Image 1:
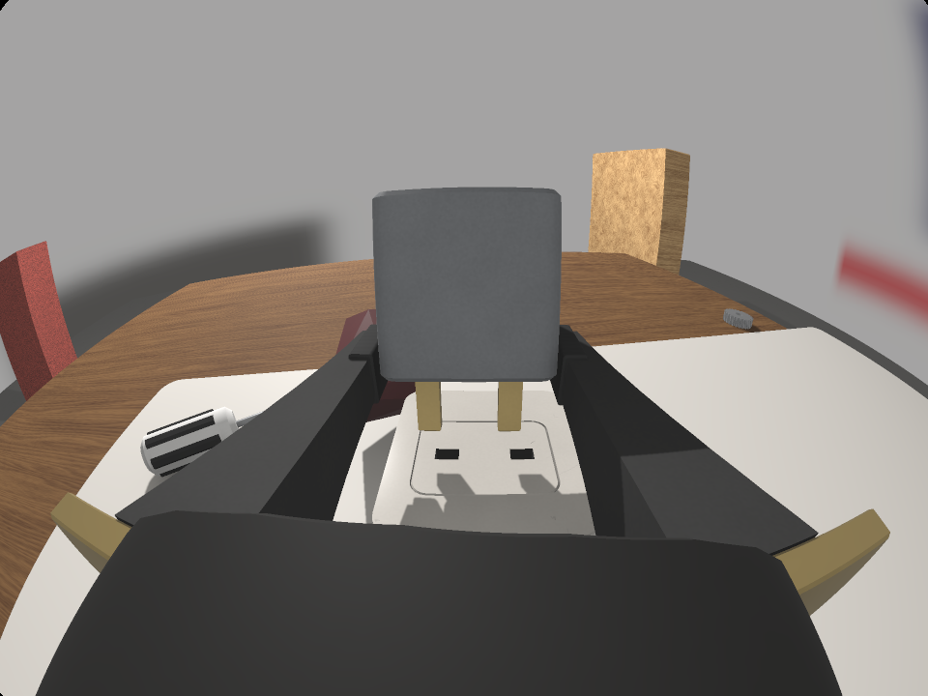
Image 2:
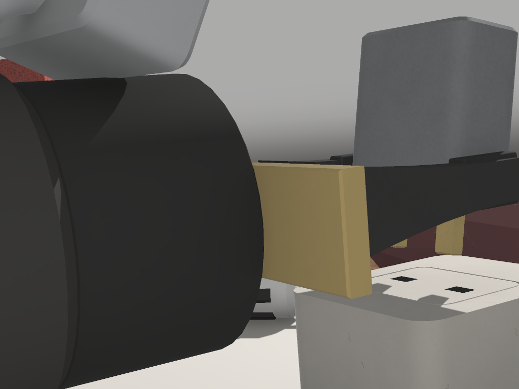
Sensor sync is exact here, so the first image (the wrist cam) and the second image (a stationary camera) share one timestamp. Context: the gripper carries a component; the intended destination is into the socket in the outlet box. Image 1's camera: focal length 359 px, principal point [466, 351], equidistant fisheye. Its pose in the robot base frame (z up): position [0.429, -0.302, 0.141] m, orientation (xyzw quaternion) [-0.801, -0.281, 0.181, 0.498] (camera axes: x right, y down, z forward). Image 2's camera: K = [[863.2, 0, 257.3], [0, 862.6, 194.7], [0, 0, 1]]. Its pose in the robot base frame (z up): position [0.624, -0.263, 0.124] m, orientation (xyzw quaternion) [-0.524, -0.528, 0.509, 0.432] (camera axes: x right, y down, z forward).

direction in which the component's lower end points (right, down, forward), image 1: [0.01, 0.96, 0.27]
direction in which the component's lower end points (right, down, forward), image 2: [-0.07, 1.00, 0.00]
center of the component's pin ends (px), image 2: [420, 250]

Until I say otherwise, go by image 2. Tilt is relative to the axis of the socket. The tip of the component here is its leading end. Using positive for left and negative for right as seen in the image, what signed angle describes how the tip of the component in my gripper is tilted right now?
7°

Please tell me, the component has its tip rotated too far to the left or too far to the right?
Too far to the left.
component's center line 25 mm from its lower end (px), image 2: [426, 162]

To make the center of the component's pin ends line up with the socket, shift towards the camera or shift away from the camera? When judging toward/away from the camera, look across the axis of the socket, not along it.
towards

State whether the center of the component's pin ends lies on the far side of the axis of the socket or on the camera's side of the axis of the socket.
far side
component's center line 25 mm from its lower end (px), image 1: [468, 342]
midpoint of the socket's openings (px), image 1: [484, 454]
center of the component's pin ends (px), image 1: [469, 429]
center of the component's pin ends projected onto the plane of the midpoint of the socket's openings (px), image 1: [469, 452]
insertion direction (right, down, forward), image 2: [0.08, 0.99, 0.11]
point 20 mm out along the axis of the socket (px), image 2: [426, 213]
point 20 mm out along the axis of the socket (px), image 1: [486, 397]
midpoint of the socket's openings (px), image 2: [430, 284]

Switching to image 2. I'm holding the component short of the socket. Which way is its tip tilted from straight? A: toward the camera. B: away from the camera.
A
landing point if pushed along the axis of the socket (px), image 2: [421, 281]

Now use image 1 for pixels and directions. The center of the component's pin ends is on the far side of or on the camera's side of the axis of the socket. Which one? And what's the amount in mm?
0.8 mm to the far side
